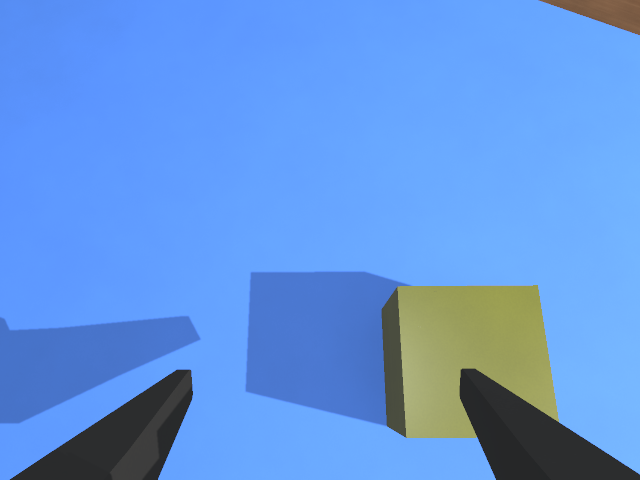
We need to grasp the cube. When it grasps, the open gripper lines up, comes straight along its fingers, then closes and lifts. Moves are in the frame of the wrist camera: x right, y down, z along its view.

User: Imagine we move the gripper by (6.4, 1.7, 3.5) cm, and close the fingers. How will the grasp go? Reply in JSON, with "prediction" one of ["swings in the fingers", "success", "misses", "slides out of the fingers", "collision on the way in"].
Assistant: {"prediction": "success"}

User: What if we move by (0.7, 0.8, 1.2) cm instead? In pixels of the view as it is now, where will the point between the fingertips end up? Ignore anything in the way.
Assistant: (343, 394)

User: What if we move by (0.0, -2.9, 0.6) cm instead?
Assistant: (325, 297)
